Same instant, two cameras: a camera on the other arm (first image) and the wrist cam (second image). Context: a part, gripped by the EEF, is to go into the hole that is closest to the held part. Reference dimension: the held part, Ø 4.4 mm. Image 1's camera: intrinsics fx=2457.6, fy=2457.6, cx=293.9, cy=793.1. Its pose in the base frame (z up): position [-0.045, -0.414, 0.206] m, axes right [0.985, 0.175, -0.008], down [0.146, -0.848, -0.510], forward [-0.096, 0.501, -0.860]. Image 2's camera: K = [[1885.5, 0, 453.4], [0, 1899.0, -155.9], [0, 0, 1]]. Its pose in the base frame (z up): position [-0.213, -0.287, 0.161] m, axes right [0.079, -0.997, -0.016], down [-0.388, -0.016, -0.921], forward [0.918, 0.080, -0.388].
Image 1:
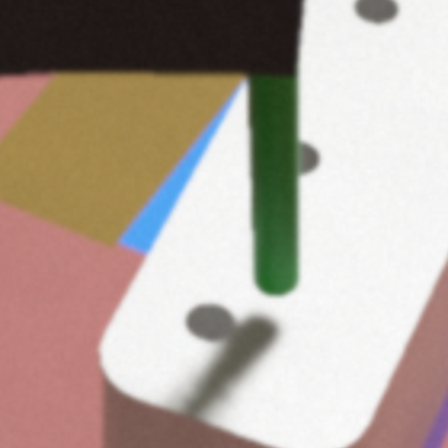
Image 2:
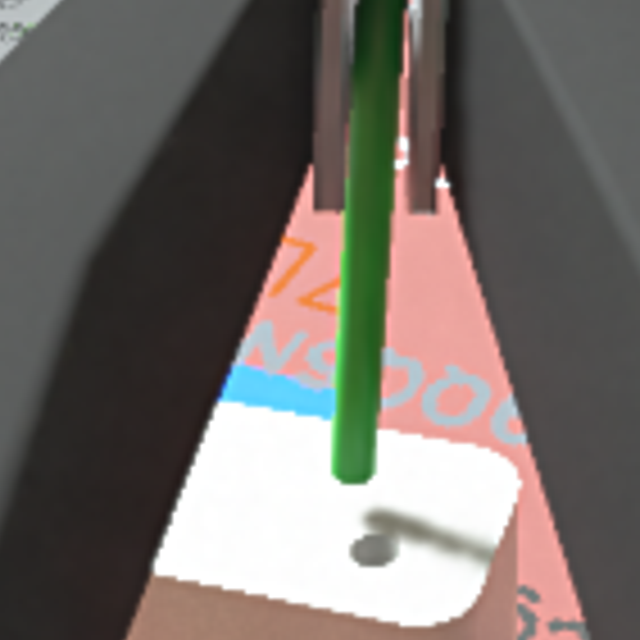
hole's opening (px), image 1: [210, 321]
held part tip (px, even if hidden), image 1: [276, 281]
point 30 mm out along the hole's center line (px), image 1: [221, 77]
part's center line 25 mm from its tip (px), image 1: [273, 88]
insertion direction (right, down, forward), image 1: [-0.06, 0.49, 0.87]
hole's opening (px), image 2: [373, 551]
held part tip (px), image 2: [352, 474]
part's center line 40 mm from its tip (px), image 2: [375, 96]
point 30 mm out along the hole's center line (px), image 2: [370, 260]
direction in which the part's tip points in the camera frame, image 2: [-0.07, 0.92, 0.38]
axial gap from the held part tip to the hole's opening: 4 mm
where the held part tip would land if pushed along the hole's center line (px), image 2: [353, 510]
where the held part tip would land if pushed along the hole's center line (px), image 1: [273, 310]
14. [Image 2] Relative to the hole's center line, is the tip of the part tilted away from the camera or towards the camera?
away
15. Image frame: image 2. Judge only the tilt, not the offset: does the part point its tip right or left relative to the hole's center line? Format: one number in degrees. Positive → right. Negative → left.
-4
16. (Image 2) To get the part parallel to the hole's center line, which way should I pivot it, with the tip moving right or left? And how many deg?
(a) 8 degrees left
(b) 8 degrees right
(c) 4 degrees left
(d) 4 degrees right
d
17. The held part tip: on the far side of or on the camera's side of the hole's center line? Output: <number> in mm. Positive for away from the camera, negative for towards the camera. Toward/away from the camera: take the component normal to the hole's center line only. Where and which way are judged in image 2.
6
